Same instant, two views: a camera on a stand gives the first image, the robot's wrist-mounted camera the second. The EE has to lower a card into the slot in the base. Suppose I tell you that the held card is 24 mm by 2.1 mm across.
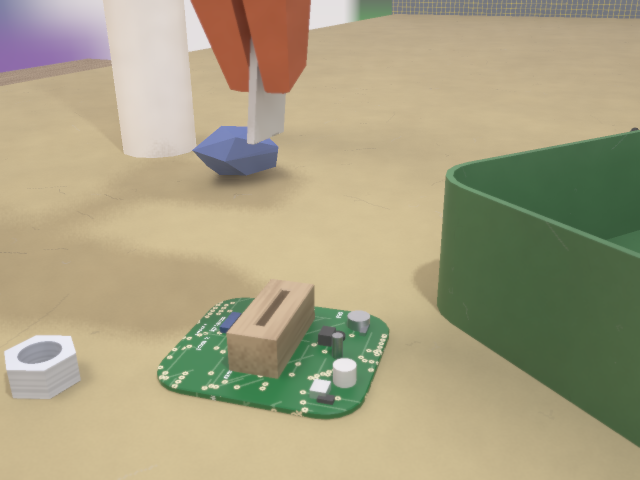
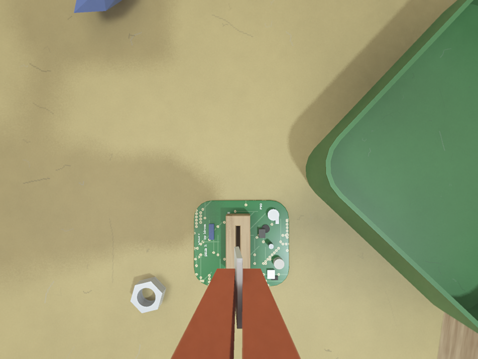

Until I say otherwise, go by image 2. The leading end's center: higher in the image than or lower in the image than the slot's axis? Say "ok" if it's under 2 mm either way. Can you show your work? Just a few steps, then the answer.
Leading end at [236, 273], slot at [238, 245]
Gap along the axis ≈ 55.7 mm
Pushed straight in, it lands at [238, 246]
Its miss has a component of 1.8 px down in the image
Scale that way ≈ 1.54 px/mm
Offset = 1.8 / 1.54 = 1.2 mm
=> ok
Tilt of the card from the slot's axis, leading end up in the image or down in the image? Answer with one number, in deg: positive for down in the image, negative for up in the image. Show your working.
Leading end at [236, 273]
30 mm back along its center line: [239, 291]
If it were straight, that would be at [234, 299]
The difference has a component of 7.3 px up in the image
At about 2.81 px/mm, that's 7.3 / 2.81 = 2.6 mm
Its rear end leans asin(2.6 / 30) = 5° that way, so its leading end points down in the image
=> 5
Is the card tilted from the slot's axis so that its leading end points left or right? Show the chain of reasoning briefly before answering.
Leading end at [236, 273]
30 mm back along its center line: [239, 291]
If it were straight, that would be at [234, 299]
The difference has a component of 5.0 px right
At about 2.79 px/mm, that's 5.0 / 2.79 = 1.8 mm
Its rear end leans asin(1.8 / 30) = 3° that way, so its leading end points left
=> left
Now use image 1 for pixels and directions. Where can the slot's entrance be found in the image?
[273, 306]
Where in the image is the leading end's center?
[266, 137]
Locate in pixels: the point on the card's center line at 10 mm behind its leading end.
[267, 102]
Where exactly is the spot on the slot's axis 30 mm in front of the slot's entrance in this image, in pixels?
[269, 219]
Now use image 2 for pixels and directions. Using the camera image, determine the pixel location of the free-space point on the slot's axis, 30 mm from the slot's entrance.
[237, 256]
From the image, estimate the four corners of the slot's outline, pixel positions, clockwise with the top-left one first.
[235, 225], [240, 225], [240, 264], [235, 264]
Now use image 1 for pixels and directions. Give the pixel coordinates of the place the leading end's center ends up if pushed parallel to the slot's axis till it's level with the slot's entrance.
[273, 307]
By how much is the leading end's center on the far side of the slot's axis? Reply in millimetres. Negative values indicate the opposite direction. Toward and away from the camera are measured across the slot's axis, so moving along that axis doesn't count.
-1.2
